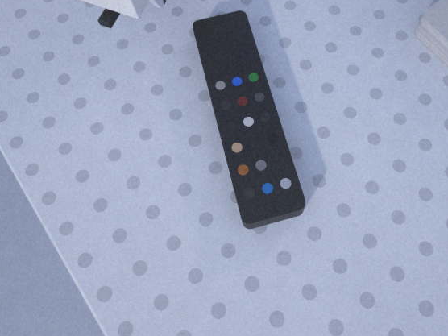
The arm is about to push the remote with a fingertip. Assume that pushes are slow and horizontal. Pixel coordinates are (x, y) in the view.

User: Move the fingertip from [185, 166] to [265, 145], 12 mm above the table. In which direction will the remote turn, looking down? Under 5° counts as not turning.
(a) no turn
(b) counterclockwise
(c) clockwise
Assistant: b

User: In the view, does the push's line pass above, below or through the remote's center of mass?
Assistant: Below it
